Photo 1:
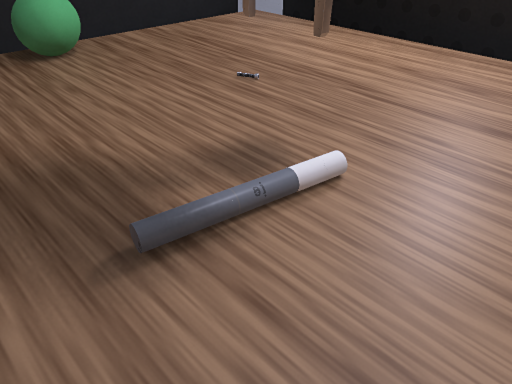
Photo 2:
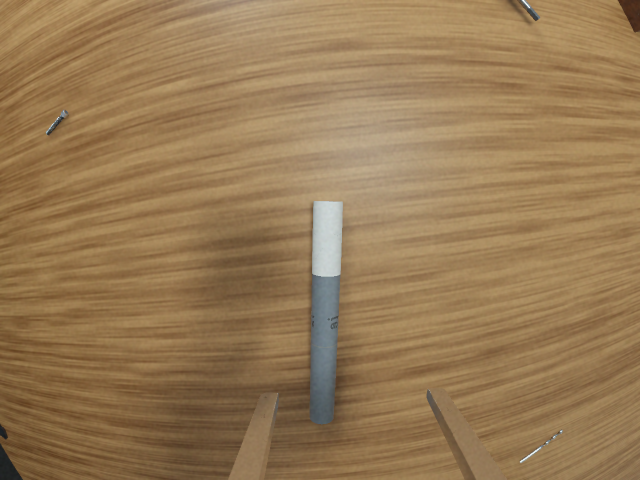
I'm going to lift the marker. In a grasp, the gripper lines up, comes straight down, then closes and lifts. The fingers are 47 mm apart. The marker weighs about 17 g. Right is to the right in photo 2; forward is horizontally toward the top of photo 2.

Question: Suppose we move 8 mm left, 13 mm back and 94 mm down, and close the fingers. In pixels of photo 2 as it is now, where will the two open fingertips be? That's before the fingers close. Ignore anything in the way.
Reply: (285, 322) and (366, 322)

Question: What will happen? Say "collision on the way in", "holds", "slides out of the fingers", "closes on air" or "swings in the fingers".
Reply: holds

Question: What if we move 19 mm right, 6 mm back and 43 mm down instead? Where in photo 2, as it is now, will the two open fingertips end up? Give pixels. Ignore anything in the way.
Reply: (334, 353) and (437, 348)

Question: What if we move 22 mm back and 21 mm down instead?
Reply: (287, 412) and (405, 409)

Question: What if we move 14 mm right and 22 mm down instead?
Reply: (323, 364) and (445, 359)

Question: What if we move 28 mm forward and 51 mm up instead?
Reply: (228, 436) and (531, 415)

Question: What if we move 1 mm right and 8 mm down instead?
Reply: (283, 383) and (422, 379)

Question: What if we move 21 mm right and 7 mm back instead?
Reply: (345, 414) and (480, 401)

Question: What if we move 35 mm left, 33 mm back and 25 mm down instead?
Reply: (210, 420) and (318, 426)

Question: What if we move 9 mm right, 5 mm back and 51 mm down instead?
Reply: (312, 342) and (413, 339)
